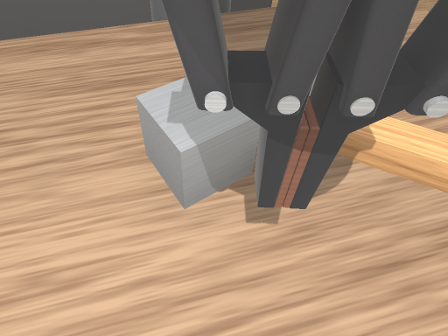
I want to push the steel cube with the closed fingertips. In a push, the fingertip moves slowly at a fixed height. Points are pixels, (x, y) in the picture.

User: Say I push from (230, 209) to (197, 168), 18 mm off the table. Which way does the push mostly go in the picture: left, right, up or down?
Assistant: up

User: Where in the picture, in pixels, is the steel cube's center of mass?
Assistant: (197, 136)

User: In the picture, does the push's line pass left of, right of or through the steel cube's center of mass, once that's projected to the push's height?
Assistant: Left of it

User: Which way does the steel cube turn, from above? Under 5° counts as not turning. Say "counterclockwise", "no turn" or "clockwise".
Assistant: clockwise
